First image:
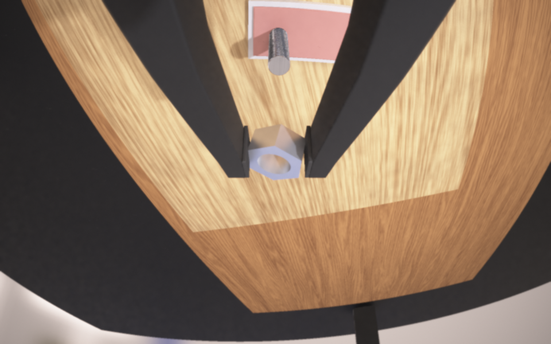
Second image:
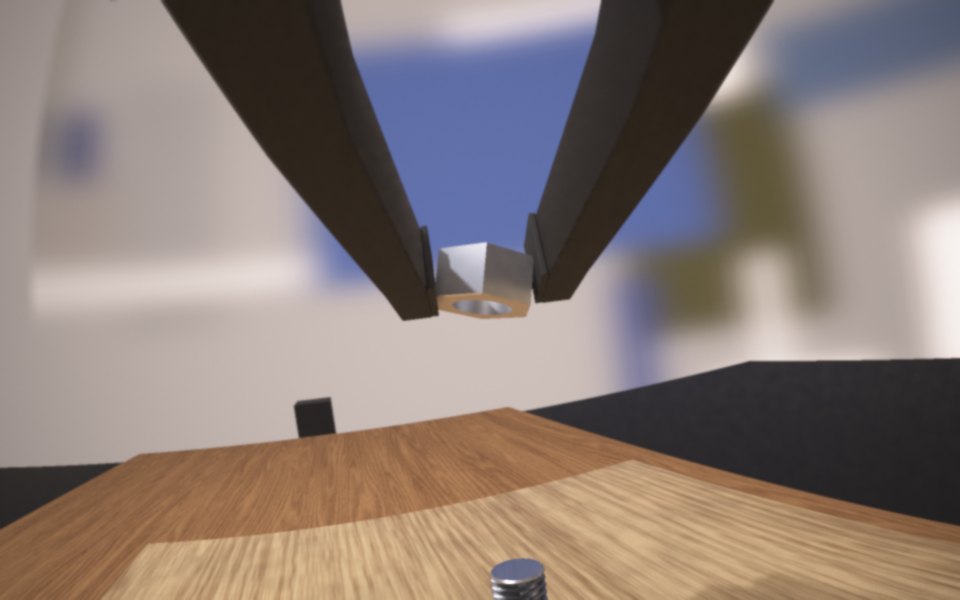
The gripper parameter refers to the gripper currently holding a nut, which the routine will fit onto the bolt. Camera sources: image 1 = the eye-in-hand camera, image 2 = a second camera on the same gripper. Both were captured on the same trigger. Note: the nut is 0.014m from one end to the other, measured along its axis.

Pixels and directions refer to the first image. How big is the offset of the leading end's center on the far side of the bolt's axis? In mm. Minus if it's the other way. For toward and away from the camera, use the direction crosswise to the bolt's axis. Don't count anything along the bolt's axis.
5.6

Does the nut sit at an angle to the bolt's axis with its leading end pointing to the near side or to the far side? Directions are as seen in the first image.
near side

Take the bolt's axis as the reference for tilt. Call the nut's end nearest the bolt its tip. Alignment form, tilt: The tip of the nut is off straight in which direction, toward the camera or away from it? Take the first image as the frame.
The tip is off straight by 11° toward the camera.

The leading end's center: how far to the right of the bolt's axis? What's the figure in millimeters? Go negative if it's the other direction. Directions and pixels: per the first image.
-0.4

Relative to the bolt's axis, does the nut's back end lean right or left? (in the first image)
left

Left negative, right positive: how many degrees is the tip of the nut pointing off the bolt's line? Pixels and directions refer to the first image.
13°

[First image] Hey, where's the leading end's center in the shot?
(279, 142)

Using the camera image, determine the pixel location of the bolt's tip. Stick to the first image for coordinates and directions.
(279, 66)

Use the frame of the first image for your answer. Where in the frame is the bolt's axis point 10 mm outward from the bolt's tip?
(279, 72)

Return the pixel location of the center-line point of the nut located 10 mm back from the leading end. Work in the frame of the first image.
(275, 158)

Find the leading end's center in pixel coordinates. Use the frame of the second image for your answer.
(482, 307)

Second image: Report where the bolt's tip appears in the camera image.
(516, 569)

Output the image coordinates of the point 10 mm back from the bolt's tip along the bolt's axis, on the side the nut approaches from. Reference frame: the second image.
(512, 538)

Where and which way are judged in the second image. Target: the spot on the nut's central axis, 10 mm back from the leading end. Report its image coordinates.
(485, 273)

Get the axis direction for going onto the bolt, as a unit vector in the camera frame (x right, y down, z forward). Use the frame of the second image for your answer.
[0.13, 0.99, -0.06]

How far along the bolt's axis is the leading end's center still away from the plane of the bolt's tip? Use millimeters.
74.9 mm

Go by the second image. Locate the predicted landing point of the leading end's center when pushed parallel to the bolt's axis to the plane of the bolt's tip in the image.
(515, 560)

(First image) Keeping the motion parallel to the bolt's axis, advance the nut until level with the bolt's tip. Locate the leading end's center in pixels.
(278, 73)
